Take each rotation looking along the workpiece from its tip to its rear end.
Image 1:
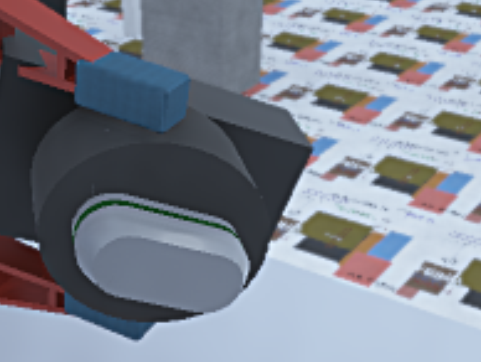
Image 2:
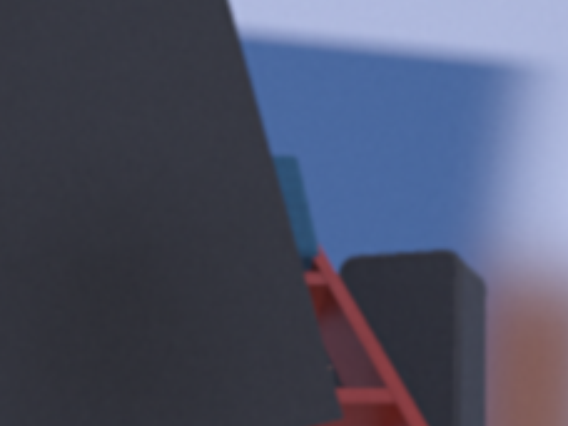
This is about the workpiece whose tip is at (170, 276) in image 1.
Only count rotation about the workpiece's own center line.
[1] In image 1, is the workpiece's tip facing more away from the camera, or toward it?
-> toward
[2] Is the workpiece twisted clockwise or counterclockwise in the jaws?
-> clockwise
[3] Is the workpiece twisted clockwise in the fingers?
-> yes
